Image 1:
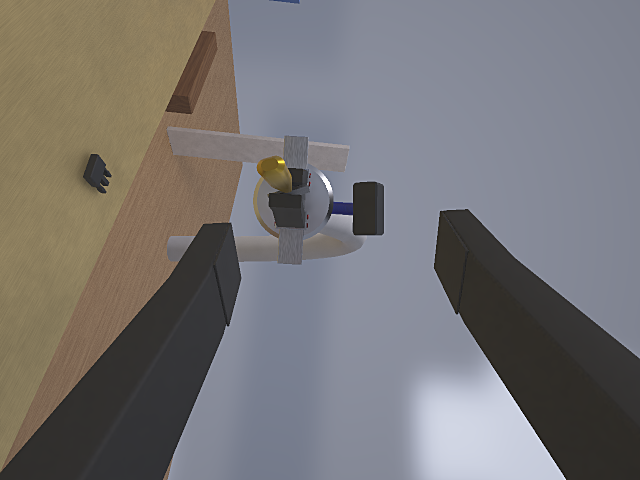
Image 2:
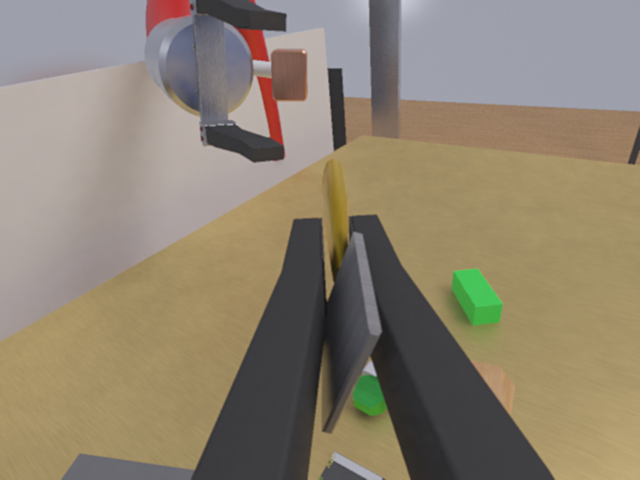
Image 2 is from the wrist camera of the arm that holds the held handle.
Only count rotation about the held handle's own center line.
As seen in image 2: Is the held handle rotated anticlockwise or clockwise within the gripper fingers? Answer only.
clockwise

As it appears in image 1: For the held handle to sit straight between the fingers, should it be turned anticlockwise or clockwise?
clockwise

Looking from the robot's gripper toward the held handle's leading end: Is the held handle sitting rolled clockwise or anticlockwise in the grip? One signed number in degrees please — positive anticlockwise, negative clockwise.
-20

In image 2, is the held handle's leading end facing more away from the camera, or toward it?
away
